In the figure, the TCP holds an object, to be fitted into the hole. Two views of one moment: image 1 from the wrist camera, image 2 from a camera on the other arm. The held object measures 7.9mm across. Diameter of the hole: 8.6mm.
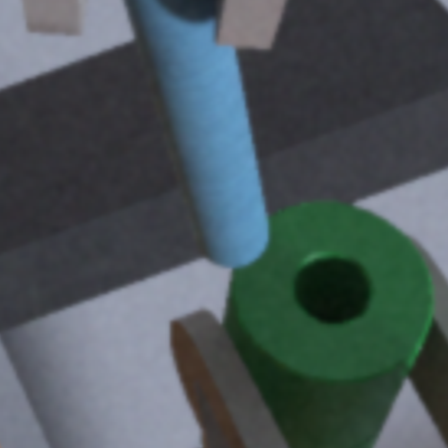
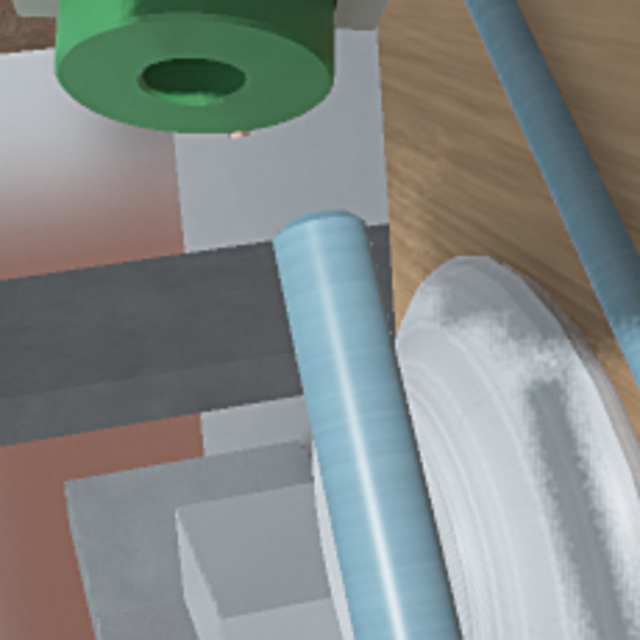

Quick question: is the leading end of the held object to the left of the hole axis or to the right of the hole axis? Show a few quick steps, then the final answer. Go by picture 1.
Tip at [232, 237], hole at [332, 287]
Gap along the axis ≈ 9.8 mm
Pushed straight in, it lands at [225, 279]
Its miss has a component of 106.1 px to the left
Scale that way ≈ 8.86 px/mm
Offset = 106.1 / 8.86 = 12.0 mm
So: Left
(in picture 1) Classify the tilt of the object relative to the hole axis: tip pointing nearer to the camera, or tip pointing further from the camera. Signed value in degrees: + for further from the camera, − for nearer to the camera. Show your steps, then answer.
Tip at [232, 237]
30 mm back along its center line: [200, 105]
If it were straight, that would be at [261, 78]
The difference has a component of 36.3 px nearer to the camera
At about 9.11 px/mm, that's 36.3 / 9.11 = 4.0 mm
Its tail end leans asin(4.0 / 30) = 8° that way, so its tip points further from the camera
So: +8
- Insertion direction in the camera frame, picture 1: [-0.04, 0.52, 0.85]
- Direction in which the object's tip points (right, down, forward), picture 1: [0.15, 0.44, 0.89]
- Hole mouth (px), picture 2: [193, 82]
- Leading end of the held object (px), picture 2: [317, 222]
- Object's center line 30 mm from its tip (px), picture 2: [398, 595]
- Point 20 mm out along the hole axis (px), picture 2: [184, 318]
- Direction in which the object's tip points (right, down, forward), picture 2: [-0.17, -0.91, 0.37]
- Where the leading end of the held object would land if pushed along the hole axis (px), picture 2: [317, 114]
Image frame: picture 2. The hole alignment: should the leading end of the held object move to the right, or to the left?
Left
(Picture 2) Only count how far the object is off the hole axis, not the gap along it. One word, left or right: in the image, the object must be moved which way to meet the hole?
left
